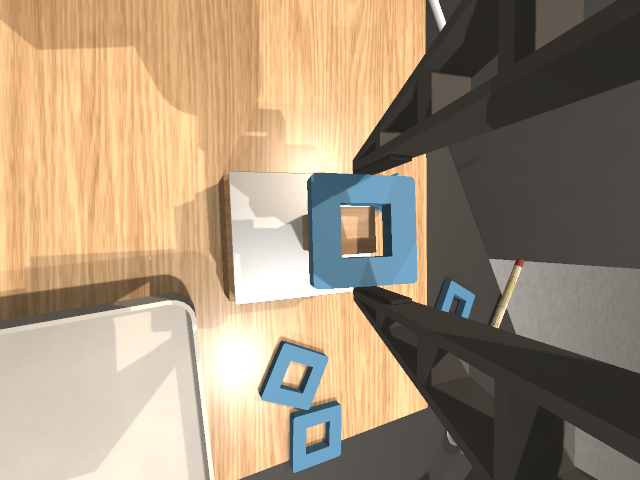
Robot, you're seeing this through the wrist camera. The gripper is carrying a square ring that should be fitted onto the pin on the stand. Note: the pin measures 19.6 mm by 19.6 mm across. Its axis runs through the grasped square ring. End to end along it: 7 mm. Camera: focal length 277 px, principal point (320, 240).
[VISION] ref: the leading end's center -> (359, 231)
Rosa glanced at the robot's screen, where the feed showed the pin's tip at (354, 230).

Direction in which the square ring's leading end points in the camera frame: [-0.25, 0.02, 0.97]
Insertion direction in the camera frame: [-0.31, -0.01, 0.95]
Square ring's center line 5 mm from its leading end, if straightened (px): (365, 231)
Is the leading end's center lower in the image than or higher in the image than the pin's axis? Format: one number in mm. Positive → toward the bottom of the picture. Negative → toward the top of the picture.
0
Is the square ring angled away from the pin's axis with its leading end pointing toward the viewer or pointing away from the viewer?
Away
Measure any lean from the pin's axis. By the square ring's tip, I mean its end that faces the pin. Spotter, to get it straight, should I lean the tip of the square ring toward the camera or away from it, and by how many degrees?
Toward the camera, 3°
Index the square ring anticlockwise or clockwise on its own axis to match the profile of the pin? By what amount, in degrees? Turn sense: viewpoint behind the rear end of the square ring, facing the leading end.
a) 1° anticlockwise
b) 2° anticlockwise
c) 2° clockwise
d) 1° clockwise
b
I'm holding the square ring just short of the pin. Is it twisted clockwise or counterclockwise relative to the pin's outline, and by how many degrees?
Clockwise, 2 degrees.
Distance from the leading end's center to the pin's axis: 0 mm
